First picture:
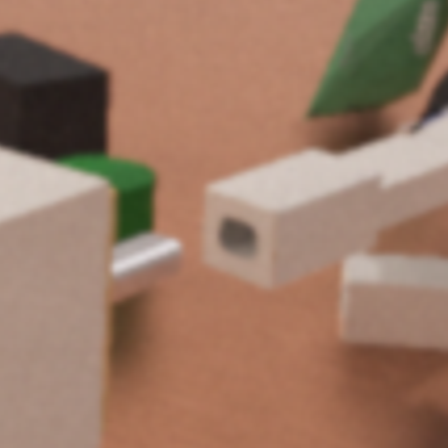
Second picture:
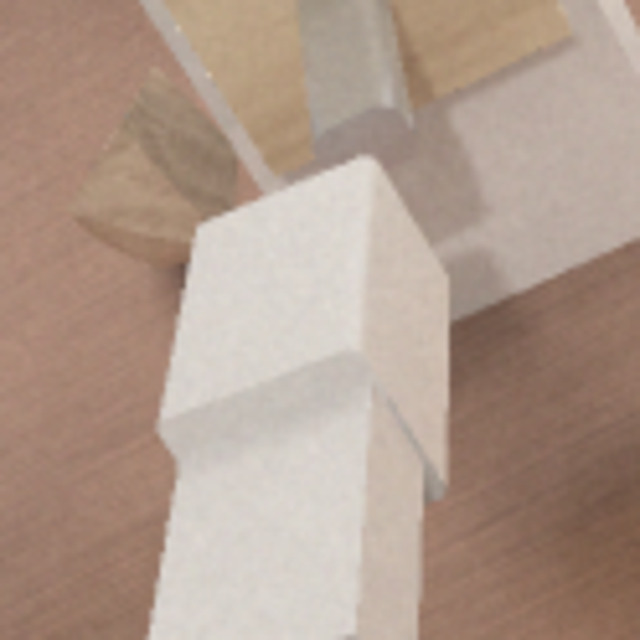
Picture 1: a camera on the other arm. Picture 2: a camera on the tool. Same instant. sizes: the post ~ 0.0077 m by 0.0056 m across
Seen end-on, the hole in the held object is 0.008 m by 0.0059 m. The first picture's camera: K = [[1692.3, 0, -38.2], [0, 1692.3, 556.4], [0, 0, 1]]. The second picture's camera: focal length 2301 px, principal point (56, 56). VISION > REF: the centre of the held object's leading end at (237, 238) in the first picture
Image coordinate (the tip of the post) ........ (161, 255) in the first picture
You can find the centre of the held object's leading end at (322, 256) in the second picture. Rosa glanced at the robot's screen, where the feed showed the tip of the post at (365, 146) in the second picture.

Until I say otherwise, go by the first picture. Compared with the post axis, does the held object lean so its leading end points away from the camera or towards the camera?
away
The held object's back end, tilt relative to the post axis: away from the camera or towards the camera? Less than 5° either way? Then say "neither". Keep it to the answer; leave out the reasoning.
towards
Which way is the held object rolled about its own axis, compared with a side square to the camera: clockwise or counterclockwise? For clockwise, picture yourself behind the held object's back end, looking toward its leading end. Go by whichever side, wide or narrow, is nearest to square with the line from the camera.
counterclockwise
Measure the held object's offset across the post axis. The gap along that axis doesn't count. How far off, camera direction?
3.9 mm too close to the camera.
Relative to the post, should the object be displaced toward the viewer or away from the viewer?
Away from the viewer
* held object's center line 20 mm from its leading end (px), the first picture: (326, 205)
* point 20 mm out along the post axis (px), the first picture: (242, 221)
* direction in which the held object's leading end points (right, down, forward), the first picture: [-0.78, 0.36, -0.51]
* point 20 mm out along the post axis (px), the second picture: (387, 288)
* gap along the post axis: 12.8 mm
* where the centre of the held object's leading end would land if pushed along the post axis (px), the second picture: (312, 168)
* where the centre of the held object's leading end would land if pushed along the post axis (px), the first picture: (184, 260)
